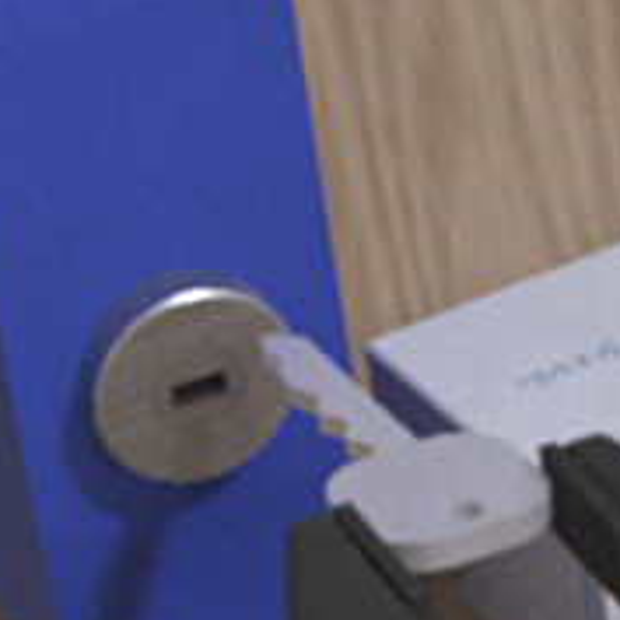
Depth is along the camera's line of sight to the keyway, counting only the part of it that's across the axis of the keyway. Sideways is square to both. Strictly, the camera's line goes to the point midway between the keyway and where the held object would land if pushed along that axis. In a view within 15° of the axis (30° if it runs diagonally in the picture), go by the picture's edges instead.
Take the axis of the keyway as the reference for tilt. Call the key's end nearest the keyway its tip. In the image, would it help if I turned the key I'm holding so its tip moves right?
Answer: Yes
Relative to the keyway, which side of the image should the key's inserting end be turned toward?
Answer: Right
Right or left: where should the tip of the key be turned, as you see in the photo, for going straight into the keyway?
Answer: right
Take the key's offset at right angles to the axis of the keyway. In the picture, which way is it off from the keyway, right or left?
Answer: right
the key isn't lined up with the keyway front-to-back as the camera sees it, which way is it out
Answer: forward, toward the camera
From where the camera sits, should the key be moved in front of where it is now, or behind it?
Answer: behind
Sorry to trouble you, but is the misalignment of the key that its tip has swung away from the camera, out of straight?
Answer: Yes
